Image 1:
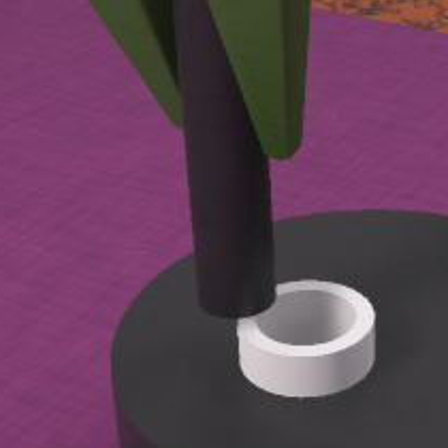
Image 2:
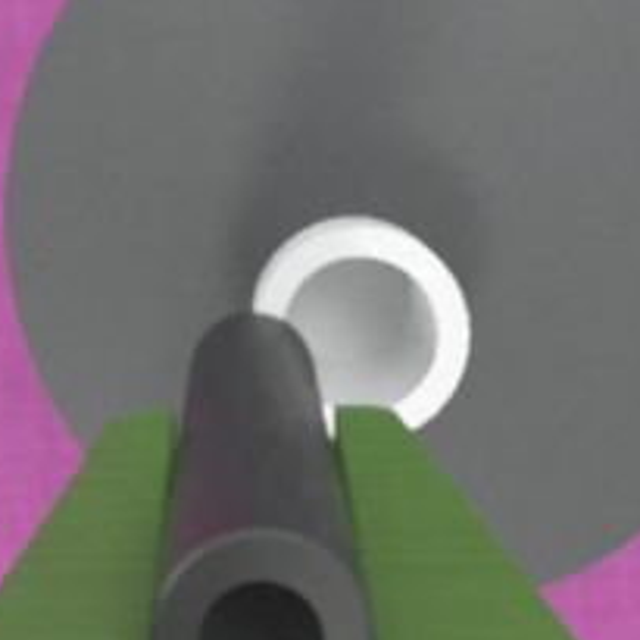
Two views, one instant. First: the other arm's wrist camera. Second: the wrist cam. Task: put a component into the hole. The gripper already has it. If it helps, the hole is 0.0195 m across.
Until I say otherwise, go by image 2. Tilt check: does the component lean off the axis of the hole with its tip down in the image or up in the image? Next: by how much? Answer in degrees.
Up, 0.3 degrees
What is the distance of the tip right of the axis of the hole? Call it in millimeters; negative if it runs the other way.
-13.4
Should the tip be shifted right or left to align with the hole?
Right
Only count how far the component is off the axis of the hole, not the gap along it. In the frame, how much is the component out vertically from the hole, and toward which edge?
4.4 mm, toward the bottom edge
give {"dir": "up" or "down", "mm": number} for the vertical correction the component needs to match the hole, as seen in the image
{"dir": "up", "mm": 4.4}
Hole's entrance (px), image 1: [306, 316]
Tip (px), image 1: [237, 297]
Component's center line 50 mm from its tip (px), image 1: [220, 60]
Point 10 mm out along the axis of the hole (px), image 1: [304, 272]
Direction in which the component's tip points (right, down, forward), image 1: [0.00, 0.89, 0.46]
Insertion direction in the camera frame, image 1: [-0.01, 0.89, 0.46]
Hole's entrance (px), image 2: [360, 334]
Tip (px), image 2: [252, 373]
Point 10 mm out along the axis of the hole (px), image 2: [368, 353]
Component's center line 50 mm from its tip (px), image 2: [257, 523]
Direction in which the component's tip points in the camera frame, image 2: [0.03, -0.02, 1.00]
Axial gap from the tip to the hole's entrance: 2.0 mm
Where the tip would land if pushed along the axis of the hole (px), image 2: [251, 369]
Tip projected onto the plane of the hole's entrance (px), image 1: [238, 305]
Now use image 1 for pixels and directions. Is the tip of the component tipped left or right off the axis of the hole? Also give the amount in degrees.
Right, 0.5 degrees
